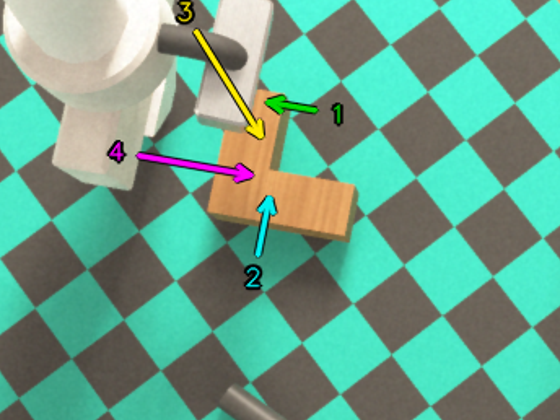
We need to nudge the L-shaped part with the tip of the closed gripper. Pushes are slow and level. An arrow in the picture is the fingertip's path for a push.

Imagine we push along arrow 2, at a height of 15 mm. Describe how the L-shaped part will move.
It slides along with almost no turn.
